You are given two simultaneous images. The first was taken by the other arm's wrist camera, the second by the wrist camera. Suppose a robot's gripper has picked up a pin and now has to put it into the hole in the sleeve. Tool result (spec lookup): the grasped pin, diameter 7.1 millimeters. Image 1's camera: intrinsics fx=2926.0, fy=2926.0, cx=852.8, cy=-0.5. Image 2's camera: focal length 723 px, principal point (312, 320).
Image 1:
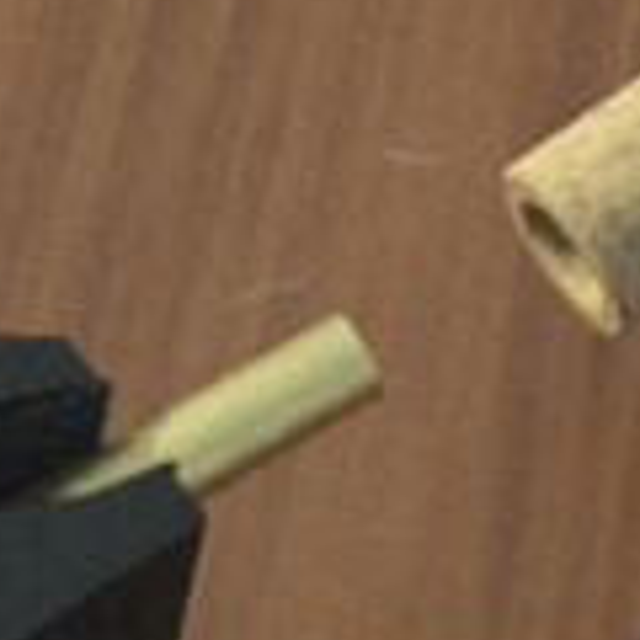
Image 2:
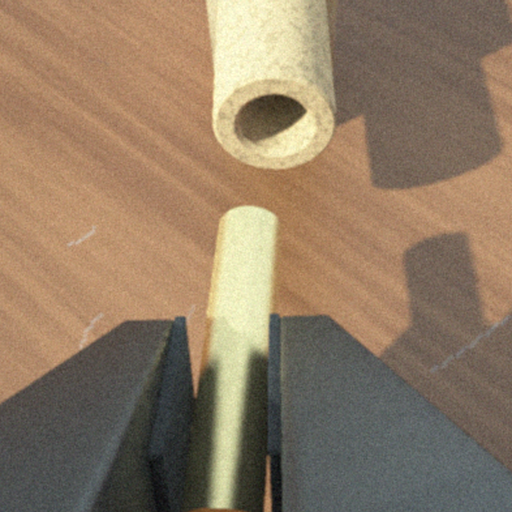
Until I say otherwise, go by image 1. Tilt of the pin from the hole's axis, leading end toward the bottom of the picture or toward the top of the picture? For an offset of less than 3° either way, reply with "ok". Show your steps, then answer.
Leading end at (359, 355)
10 mm back along its center line: (239, 424)
If it were straight, that would be at (246, 434)
The difference has a component of 11.9 px toward the top of the picture
At about 13.71 px/mm, that's 11.9 / 13.71 = 0.9 mm
Its rear end leans asin(0.9 / 10) = 5° that way, so its leading end points toward the bottom of the picture
So: Down

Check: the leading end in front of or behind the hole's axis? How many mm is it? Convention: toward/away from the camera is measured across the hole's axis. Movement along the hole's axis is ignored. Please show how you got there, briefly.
Image 1: leading end at (359, 355), hole at (561, 255)
Image 2: leading end at (251, 229), hole at (275, 126)
Let g be the gap along the axis, d the offset away from image 1's camera, and s the offset downward in image 1
s ≈ -2.7 mm
In image 1 it looks 16.4 mm out along the axis: 0.97 g + 0.24 d = 16.4
In image 2 it looks 11.0 mm out along the axis: 0.67 g + 0.65 d + 0.36 s = 11.0
Solving: g = 16.6 mm, d = 1.3 mm
So: Behind, 1.3 mm

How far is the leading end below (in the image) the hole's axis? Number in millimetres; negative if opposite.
-2.7

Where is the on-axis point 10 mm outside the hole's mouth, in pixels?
(454, 331)

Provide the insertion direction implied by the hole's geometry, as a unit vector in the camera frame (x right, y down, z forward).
[0.76, -0.53, 0.37]

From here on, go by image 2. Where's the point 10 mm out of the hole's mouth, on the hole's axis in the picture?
(276, 186)

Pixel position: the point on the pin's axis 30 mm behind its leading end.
(225, 481)

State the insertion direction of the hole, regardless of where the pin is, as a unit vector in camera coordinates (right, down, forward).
[-0.04, -0.84, 0.54]

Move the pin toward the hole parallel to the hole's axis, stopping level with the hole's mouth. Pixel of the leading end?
(251, 126)

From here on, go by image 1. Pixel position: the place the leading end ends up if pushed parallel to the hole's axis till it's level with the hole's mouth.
(537, 229)

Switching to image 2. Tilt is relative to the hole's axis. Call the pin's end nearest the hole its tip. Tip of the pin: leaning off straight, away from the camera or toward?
Away

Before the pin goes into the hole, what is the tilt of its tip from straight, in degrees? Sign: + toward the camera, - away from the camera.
-3°

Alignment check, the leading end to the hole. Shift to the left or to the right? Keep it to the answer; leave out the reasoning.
Right
